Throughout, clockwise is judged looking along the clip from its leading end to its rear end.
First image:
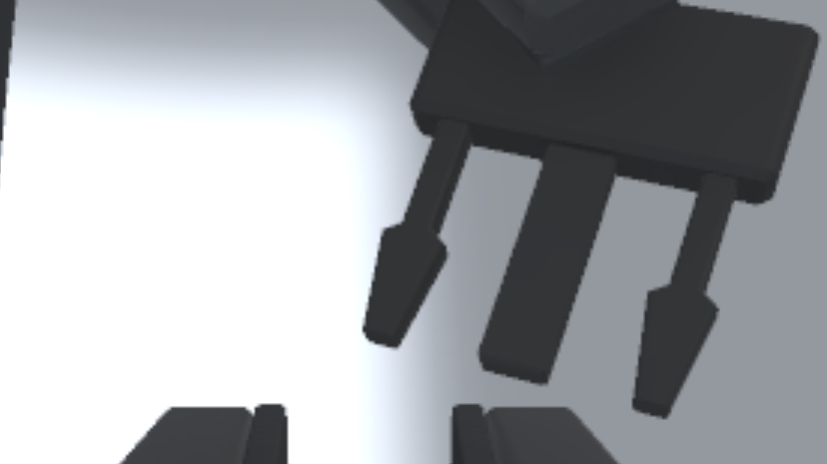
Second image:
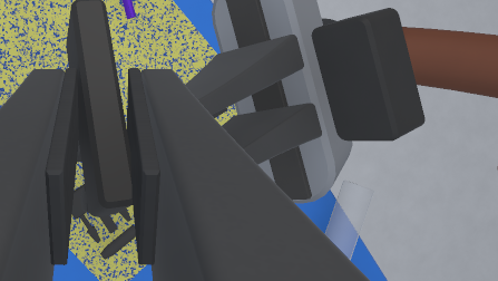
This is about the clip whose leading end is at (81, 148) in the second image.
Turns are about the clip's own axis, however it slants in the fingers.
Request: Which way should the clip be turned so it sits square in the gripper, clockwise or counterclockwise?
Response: counterclockwise
